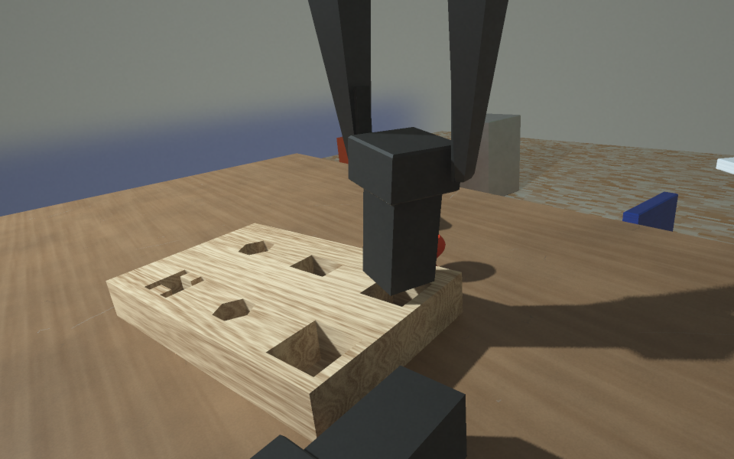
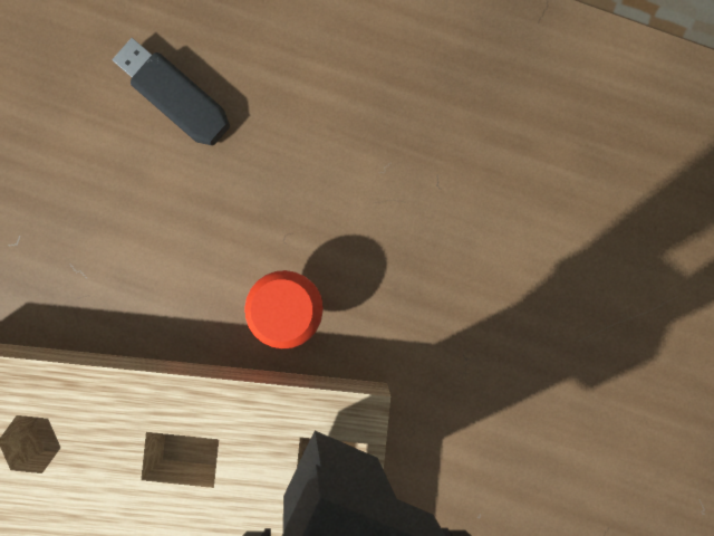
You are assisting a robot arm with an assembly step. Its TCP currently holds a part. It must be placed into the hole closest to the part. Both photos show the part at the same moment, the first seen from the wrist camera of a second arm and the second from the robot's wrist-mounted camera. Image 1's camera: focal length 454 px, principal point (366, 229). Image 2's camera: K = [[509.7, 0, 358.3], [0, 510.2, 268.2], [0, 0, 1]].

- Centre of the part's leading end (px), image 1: (398, 275)
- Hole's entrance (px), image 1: (396, 288)
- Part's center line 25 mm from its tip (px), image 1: (400, 229)
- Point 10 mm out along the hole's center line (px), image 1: (394, 269)
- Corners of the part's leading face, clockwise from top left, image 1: (362, 270), (404, 258), (434, 281), (390, 295)
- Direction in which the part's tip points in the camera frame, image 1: [-0.01, 0.90, 0.44]
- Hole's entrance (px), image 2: (330, 475)
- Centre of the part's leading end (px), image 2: (331, 476)
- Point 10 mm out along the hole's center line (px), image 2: (329, 486)
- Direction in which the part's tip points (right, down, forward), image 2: [-0.14, -0.01, 0.99]
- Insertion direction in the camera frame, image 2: [0.00, 0.01, 1.00]
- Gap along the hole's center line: 0.6 cm
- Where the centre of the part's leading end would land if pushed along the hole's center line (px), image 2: (332, 469)
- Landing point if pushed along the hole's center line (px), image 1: (398, 286)
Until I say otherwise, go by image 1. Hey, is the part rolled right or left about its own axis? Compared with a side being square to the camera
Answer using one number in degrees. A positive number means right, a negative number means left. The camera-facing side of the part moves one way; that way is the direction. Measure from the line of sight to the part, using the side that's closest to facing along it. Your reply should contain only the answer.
+35
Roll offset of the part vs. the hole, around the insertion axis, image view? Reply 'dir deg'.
cw 20
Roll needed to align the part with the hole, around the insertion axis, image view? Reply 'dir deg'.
ccw 20
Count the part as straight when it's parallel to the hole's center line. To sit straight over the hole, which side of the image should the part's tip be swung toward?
Right
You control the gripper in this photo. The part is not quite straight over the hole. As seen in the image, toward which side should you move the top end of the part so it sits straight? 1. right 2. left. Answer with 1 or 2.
2
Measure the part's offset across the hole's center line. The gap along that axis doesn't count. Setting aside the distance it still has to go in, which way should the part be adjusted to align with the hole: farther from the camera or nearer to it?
Nearer
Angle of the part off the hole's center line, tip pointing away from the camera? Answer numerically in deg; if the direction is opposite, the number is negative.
+5
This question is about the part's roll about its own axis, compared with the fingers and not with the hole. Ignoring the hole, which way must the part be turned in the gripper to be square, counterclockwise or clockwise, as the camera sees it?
It must be turned counterclockwise in the gripper.
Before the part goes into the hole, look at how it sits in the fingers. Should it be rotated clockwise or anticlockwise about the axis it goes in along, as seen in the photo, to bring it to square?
It should be rotated anticlockwise.
